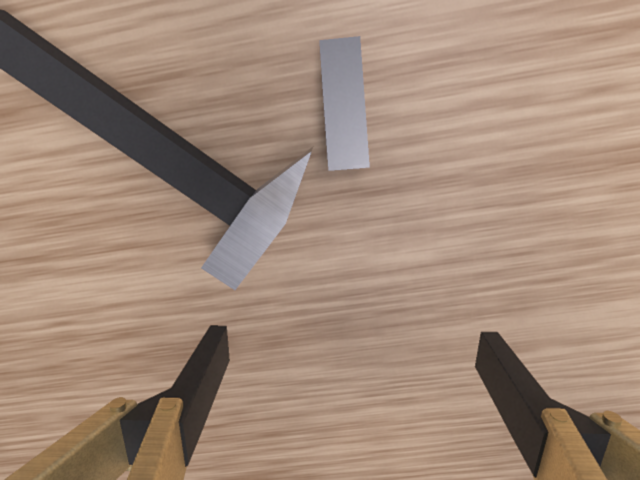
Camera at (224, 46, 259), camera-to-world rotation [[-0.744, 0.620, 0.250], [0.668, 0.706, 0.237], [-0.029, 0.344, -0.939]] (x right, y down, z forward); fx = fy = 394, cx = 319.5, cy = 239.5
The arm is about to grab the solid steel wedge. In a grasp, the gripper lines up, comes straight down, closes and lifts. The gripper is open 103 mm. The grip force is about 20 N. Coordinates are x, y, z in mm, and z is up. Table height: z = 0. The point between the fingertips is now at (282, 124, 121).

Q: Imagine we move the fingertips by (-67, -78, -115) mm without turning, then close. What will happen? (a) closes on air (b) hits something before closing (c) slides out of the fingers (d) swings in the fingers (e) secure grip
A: e

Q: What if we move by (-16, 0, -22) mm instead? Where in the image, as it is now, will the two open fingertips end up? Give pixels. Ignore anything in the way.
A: (264, 295) and (491, 300)

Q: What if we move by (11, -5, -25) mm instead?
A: (217, 319) and (433, 324)
